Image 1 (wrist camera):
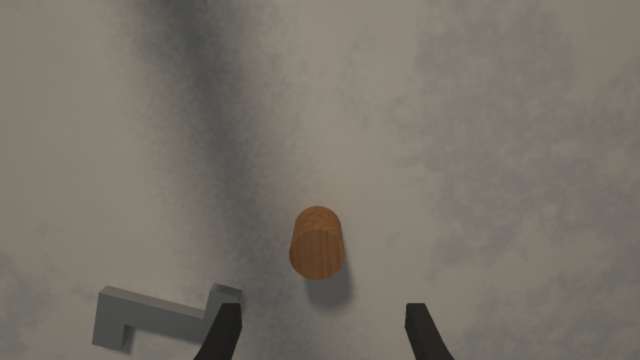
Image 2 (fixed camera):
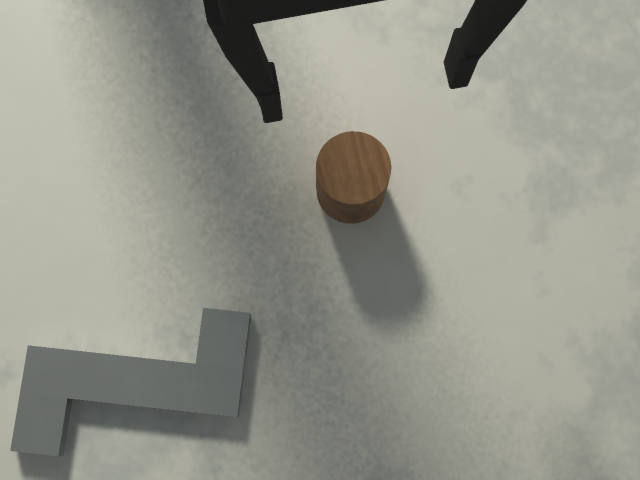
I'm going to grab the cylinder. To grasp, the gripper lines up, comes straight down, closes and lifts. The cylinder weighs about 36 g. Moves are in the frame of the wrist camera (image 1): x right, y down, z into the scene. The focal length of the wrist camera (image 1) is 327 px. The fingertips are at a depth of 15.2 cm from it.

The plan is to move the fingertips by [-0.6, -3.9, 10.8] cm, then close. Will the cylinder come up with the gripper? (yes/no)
no

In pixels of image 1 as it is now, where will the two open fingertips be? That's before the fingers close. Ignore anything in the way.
[267, 210] and [362, 210]
